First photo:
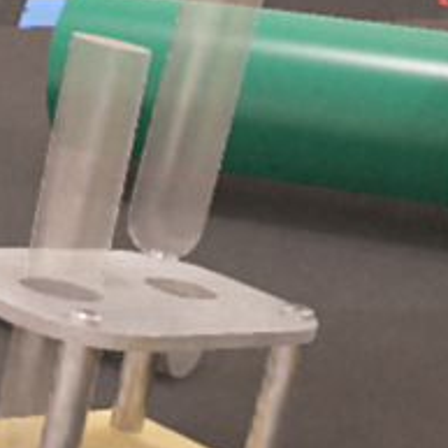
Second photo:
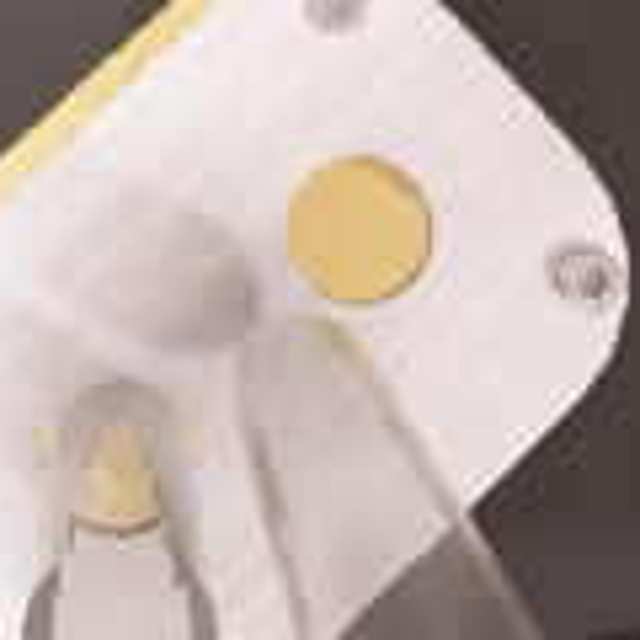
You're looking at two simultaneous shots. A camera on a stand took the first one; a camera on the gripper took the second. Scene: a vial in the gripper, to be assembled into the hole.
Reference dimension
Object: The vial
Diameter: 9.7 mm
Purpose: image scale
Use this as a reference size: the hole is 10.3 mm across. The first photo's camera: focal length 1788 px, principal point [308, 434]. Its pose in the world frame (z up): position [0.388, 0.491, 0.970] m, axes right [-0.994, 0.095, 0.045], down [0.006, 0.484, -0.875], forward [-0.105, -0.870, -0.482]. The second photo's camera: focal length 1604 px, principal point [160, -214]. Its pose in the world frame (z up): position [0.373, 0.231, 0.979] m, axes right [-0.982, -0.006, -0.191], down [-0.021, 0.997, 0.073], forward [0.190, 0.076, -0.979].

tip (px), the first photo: [156, 256]
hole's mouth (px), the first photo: [181, 288]
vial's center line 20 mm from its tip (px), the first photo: [194, 106]
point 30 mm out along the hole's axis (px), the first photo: [230, 68]
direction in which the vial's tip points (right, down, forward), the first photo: [-0.27, 0.90, 0.34]
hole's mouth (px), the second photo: [359, 229]
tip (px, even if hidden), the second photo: [297, 369]
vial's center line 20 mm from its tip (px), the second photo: [347, 490]
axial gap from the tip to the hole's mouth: 5.2 mm
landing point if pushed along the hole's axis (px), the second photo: [288, 351]
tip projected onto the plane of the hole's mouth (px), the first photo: [148, 294]

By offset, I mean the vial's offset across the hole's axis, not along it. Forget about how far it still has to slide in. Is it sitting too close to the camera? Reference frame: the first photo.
Yes

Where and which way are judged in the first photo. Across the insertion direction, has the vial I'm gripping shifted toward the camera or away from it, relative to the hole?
It has shifted toward the camera.

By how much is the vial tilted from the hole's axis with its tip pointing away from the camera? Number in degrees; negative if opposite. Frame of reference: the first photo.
4

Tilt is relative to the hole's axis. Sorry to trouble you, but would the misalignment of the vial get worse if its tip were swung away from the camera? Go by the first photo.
Yes

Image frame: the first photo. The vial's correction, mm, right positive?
4.0 mm

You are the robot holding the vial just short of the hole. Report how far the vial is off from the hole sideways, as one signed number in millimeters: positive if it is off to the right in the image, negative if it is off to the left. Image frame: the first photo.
-4.0 mm

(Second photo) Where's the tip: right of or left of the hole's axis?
left

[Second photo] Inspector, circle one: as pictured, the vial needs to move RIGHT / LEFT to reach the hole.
Right

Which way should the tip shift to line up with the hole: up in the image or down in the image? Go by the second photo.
up
